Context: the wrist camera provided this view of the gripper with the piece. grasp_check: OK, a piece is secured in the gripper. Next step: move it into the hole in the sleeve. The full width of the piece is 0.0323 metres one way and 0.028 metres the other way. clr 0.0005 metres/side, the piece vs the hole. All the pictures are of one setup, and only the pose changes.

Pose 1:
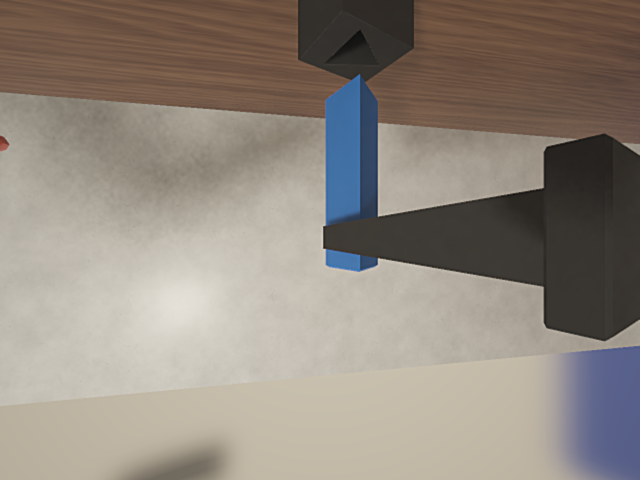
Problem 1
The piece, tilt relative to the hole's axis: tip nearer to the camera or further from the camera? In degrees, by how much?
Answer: 0 degrees

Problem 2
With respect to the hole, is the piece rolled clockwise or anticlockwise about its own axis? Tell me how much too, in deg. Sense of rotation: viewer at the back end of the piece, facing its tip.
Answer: 0 degrees

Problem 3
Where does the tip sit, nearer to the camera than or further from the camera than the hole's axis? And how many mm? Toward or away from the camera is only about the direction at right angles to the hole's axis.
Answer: 0 mm
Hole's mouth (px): (354, 54)

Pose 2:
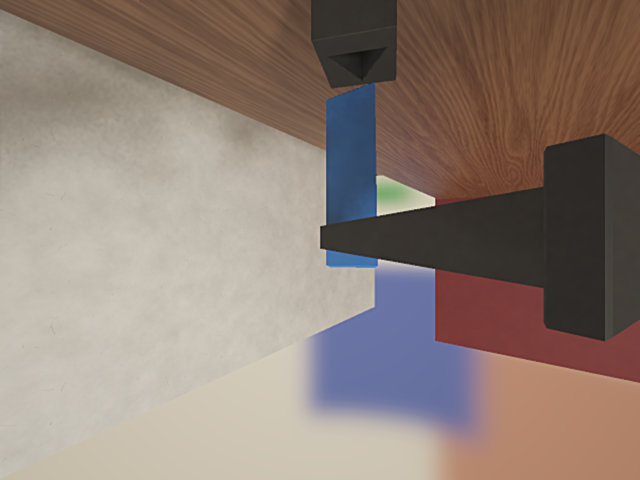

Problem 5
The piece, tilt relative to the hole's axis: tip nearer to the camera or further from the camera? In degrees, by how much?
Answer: Further, 5 degrees

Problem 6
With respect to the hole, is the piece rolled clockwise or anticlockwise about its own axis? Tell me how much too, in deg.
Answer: Anticlockwise, 19 degrees

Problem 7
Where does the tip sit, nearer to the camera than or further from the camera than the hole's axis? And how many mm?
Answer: Further, 4 mm
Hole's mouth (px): (358, 63)

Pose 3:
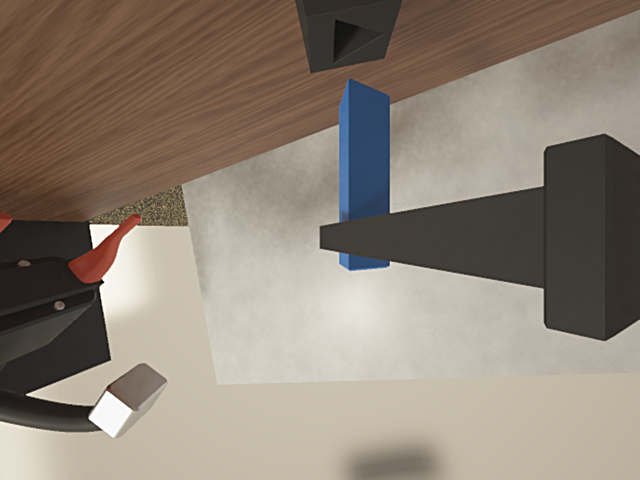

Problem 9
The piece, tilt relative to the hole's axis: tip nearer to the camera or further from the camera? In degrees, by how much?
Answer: 0 degrees

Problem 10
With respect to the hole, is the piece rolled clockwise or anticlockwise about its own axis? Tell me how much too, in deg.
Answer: Clockwise, 5 degrees

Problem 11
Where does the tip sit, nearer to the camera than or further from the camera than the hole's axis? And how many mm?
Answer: Further, 3 mm
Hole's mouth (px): (350, 41)

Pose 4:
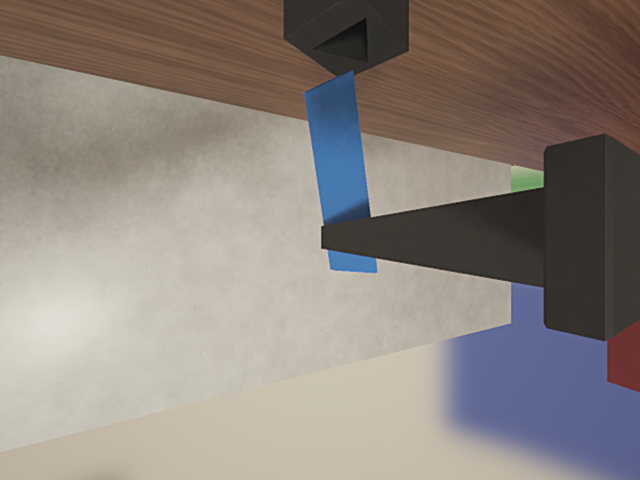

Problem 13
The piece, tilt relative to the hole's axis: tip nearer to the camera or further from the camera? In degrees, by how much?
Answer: Nearer, 9 degrees

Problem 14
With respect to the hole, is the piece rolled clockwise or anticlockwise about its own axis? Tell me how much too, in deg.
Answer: Clockwise, 1 degree

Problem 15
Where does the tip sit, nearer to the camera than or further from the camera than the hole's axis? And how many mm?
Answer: Further, 5 mm
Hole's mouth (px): (348, 45)

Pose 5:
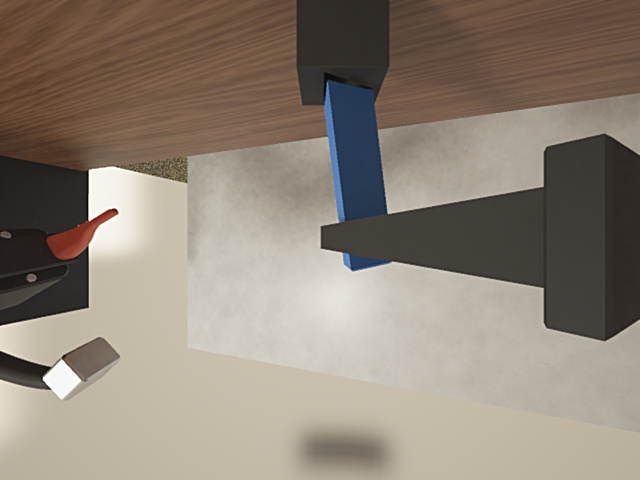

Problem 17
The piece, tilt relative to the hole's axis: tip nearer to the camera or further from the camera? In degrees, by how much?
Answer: Nearer, 1 degree

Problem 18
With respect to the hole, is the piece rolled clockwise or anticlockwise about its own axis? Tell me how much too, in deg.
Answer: Clockwise, 2 degrees

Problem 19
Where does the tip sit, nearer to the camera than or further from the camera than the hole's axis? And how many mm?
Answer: Nearer, 8 mm
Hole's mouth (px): (340, 88)

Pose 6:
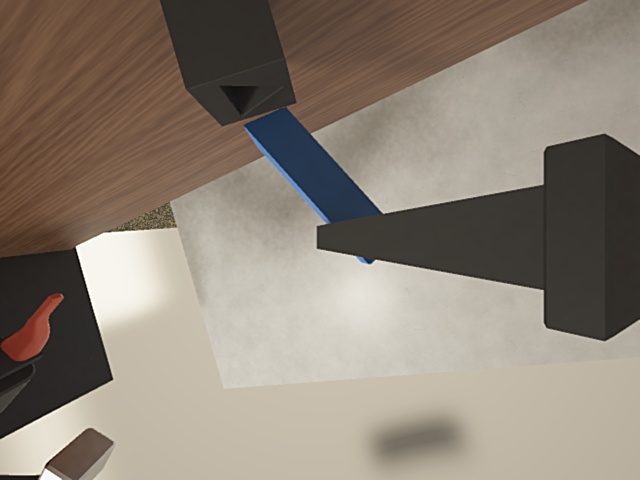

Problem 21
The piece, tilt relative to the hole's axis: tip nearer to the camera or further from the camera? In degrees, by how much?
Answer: Further, 4 degrees

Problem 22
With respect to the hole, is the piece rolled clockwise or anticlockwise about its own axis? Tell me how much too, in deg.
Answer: Clockwise, 3 degrees

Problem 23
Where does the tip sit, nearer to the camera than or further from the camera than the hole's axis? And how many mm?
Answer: Further, 13 mm
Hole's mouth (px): (248, 97)

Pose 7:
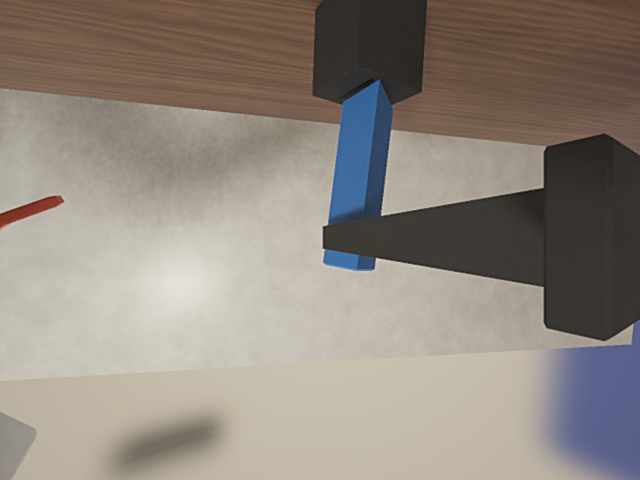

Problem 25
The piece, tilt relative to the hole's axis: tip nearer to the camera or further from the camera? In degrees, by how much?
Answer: Further, 7 degrees

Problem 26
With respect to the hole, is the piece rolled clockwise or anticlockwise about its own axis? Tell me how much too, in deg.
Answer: 0 degrees

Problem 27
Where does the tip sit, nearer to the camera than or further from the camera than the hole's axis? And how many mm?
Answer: Nearer, 5 mm
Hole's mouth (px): (365, 94)

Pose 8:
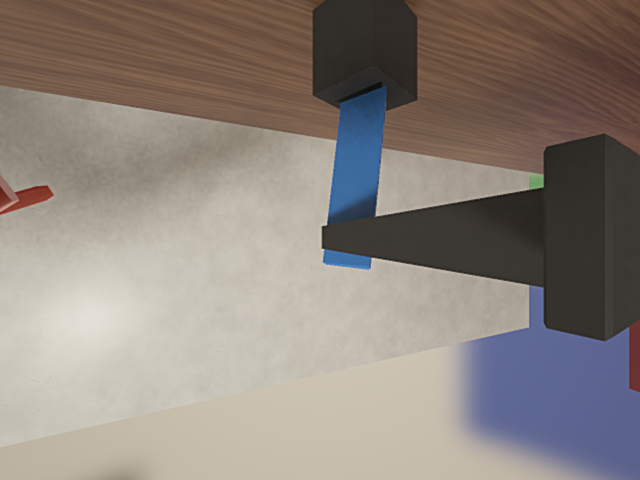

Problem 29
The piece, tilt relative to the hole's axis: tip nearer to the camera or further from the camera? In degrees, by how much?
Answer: Further, 8 degrees

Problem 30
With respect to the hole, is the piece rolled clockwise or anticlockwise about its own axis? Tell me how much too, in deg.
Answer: Clockwise, 2 degrees

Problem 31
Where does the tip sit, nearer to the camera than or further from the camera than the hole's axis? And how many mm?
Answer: Nearer, 1 mm
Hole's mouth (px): (365, 98)
